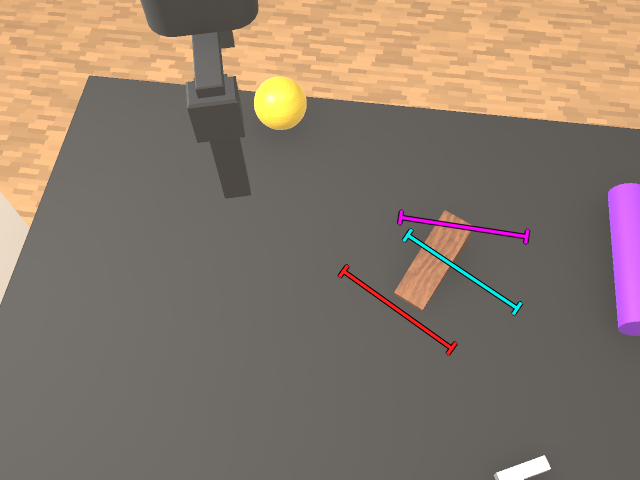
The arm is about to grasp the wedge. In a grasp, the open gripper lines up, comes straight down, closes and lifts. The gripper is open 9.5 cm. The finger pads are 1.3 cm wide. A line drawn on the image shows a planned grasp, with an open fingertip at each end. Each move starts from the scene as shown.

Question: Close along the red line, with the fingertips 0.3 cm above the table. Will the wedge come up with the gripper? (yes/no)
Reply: no

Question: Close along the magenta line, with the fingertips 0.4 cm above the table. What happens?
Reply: A finger catches its edge, and pushes it aside.
